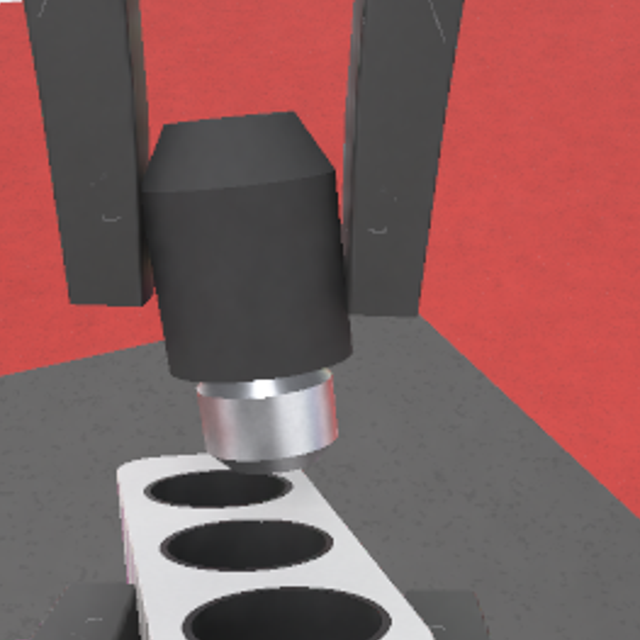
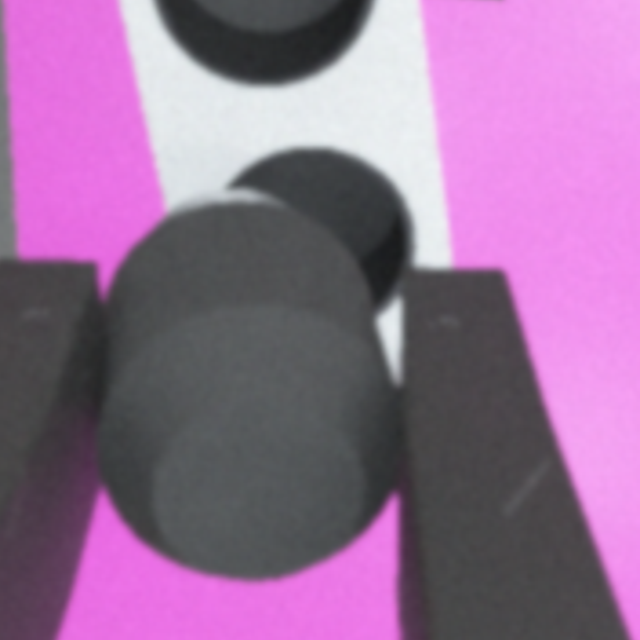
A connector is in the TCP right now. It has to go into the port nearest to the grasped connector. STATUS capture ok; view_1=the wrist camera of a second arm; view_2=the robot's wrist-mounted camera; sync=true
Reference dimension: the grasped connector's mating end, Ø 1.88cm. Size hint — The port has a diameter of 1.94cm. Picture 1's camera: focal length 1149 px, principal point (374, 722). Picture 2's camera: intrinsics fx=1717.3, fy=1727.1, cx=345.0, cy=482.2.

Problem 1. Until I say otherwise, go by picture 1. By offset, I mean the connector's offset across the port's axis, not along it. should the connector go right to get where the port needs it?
no

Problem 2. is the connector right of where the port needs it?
yes

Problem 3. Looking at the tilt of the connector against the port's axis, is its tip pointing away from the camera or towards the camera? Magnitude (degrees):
Away, 3 deg

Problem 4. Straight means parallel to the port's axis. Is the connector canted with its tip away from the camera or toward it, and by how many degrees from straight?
Tip away from the camera, 3°

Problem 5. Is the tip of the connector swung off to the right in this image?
Yes.

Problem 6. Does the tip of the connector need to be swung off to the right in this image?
No.

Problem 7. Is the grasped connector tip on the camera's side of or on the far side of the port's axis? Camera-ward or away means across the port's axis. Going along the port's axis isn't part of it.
Far side

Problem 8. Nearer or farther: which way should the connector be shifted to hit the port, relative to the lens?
Nearer
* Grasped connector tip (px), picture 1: (274, 460)
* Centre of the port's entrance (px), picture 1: (218, 488)
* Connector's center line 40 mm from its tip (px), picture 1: (233, 149)
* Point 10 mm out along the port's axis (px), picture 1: (214, 417)
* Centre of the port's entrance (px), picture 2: (311, 246)
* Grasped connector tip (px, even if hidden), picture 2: (229, 270)
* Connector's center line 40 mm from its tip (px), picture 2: (256, 470)
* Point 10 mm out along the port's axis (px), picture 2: (312, 291)
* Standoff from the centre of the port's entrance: 4 mm
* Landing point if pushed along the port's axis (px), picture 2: (230, 254)
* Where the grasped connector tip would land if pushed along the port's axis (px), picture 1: (275, 484)

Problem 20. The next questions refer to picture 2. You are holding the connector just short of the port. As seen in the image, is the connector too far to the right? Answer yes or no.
No
